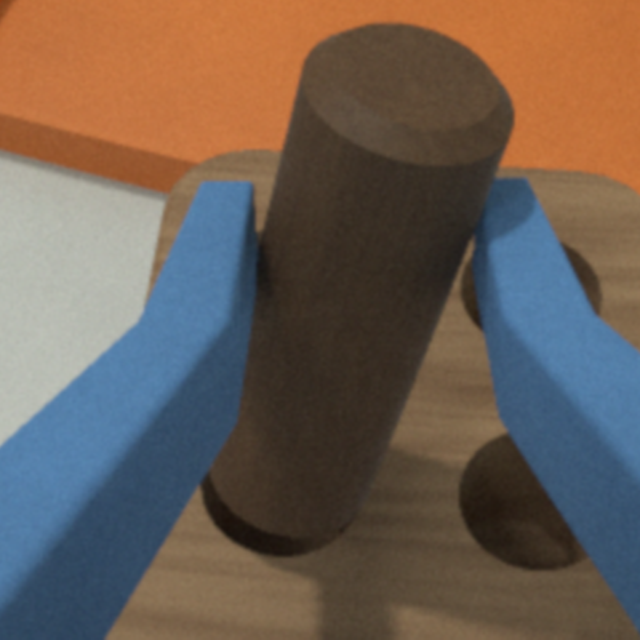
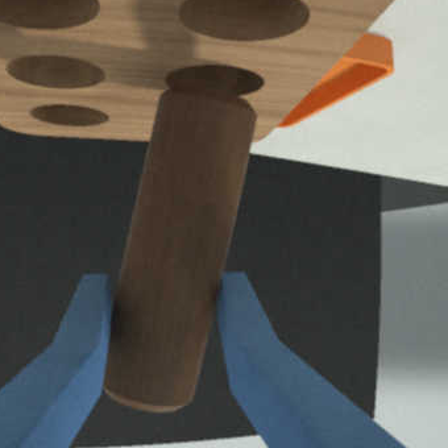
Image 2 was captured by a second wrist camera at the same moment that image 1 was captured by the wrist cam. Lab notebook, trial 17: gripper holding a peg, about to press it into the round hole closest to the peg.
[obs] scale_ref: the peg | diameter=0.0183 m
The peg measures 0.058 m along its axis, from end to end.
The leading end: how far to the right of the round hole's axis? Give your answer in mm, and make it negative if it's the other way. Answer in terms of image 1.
+0.6
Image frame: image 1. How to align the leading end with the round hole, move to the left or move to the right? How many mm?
Left, 0.6 mm
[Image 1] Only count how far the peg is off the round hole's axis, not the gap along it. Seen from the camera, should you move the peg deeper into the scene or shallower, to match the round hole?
Deeper
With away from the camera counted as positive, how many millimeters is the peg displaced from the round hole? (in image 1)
-0.7 mm
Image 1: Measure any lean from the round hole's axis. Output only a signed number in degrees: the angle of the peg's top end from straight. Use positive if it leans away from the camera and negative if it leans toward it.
9.2
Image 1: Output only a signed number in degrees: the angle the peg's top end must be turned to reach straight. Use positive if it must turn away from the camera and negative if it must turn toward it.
-9.2
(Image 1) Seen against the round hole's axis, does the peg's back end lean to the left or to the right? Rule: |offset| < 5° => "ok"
Right
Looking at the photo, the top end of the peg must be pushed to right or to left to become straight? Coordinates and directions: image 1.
left
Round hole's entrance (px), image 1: [281, 483]
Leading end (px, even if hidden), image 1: [287, 478]
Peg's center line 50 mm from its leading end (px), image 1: [392, 145]
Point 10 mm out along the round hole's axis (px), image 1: [281, 444]
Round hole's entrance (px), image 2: [214, 82]
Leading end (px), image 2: [211, 95]
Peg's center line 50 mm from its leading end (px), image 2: [152, 358]
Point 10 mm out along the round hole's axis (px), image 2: [213, 134]
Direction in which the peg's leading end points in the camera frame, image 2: [0.22, -0.98, 0.00]
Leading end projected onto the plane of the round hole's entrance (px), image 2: [211, 81]
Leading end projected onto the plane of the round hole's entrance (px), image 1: [287, 488]
